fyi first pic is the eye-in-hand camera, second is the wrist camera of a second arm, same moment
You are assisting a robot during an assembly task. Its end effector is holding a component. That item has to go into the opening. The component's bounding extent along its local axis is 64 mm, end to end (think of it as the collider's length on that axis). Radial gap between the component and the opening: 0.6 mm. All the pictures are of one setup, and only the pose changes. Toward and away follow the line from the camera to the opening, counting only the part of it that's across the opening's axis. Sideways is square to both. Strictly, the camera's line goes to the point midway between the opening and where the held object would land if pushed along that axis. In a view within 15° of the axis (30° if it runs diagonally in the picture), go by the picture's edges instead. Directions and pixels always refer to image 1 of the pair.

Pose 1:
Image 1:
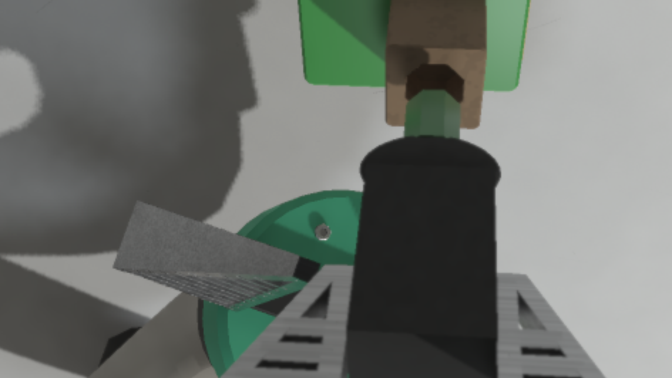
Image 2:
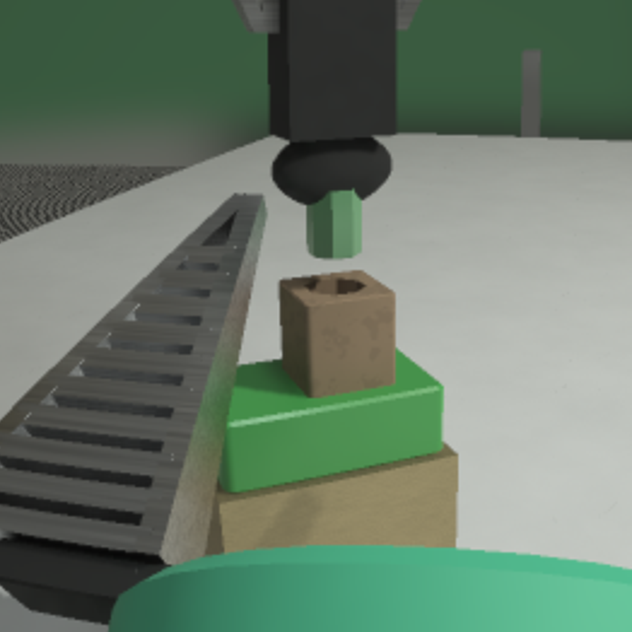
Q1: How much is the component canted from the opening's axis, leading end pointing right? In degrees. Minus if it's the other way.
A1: 0
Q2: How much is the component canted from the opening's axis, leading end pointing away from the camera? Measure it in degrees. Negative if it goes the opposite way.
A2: 0
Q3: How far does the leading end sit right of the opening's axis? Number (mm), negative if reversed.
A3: 0.0
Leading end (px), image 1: (433, 111)
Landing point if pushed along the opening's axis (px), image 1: (434, 89)

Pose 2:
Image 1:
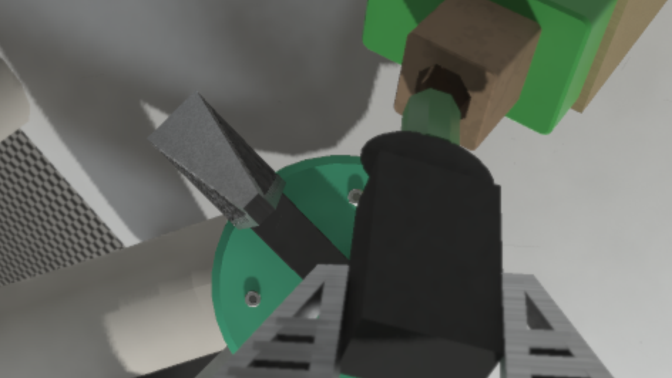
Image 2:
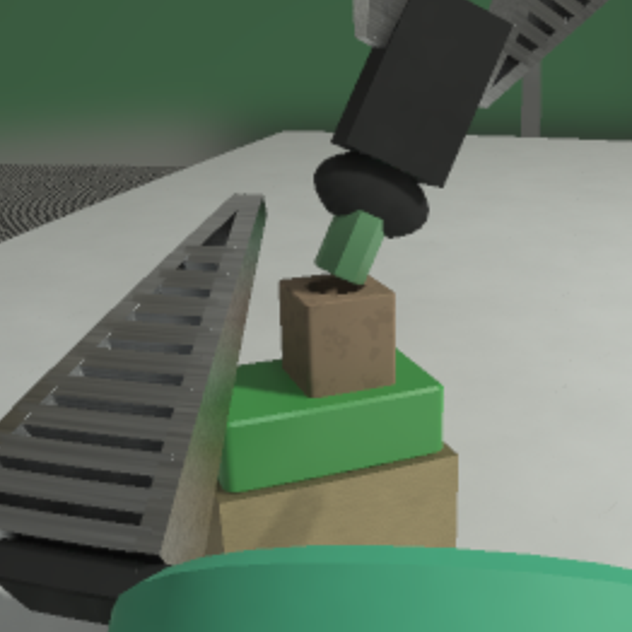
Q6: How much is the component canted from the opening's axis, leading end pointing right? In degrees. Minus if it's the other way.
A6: -24
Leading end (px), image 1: (431, 111)
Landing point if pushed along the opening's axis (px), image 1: (438, 103)

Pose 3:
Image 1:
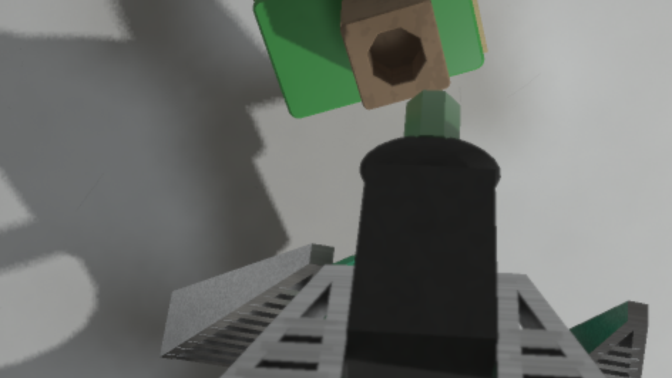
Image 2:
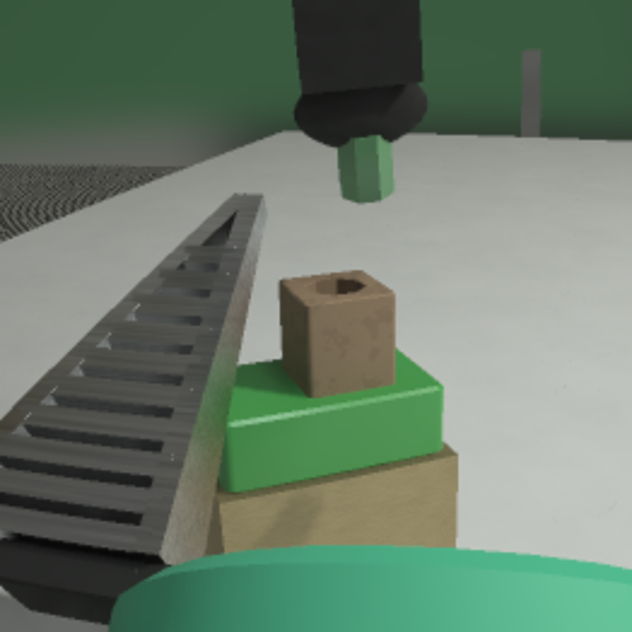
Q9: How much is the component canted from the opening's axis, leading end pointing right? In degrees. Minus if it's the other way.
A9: 8
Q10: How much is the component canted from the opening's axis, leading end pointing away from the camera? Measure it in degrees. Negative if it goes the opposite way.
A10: -15
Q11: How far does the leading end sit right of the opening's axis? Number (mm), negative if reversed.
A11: 6.0
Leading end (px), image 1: (432, 111)
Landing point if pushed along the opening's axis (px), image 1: (426, 75)

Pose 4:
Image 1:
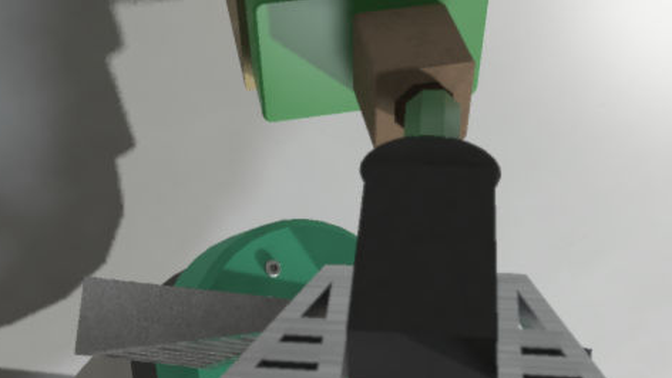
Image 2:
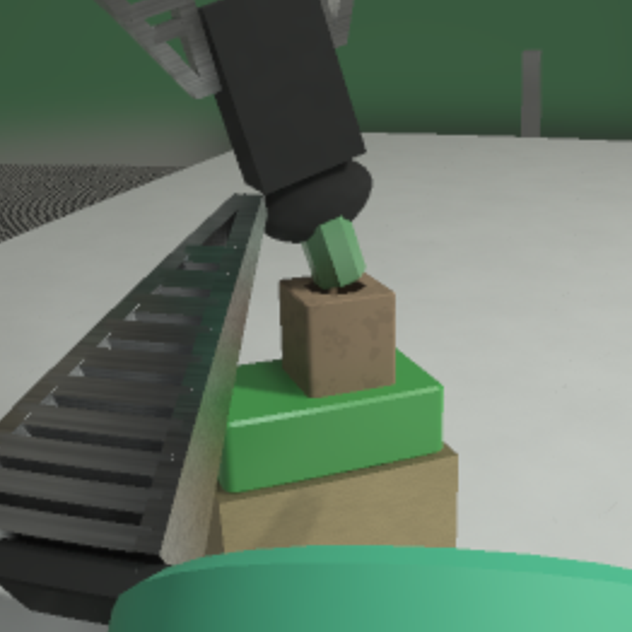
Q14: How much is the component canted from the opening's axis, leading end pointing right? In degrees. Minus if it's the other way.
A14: 16
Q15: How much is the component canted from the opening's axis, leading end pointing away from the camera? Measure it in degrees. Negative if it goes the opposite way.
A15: 7
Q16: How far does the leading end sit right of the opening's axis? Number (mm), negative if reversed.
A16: 1.5
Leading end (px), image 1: (433, 111)
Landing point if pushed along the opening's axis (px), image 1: (430, 106)

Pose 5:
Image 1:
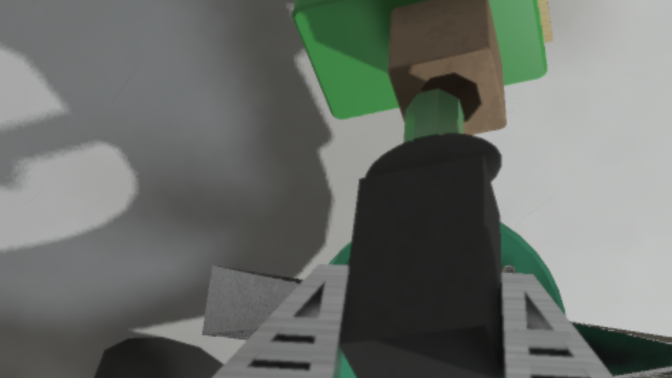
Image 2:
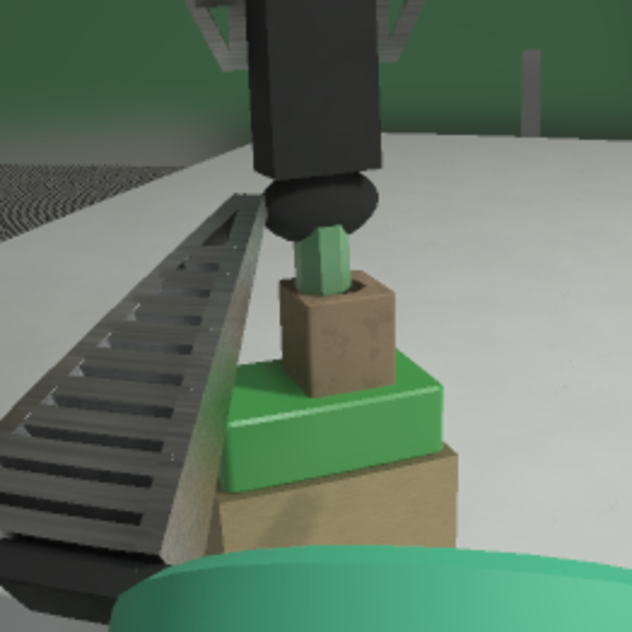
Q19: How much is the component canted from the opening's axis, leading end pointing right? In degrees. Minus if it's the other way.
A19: 2
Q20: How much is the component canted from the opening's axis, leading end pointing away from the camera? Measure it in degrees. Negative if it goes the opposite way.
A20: 1
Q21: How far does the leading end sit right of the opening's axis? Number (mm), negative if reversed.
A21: -2.8
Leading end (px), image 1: (434, 111)
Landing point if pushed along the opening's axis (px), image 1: (434, 110)

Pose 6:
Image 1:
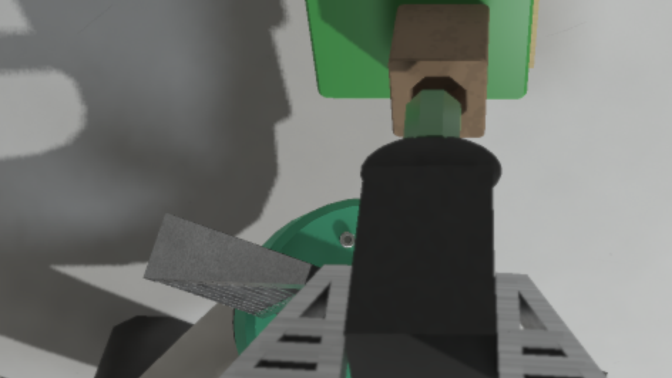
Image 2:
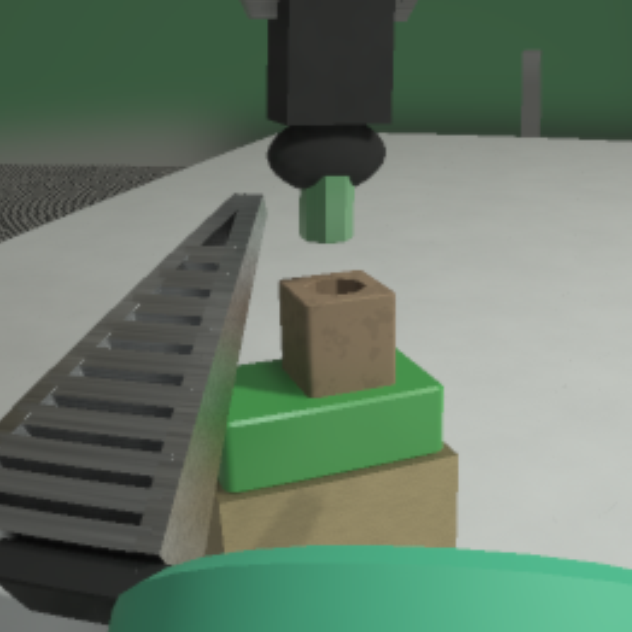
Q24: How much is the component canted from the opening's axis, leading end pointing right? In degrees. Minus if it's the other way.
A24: -2
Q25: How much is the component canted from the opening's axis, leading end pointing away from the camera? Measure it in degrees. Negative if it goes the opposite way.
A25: 0
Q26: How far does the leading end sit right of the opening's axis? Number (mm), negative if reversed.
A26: -0.7
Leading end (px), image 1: (433, 111)
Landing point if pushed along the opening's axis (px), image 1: (436, 82)
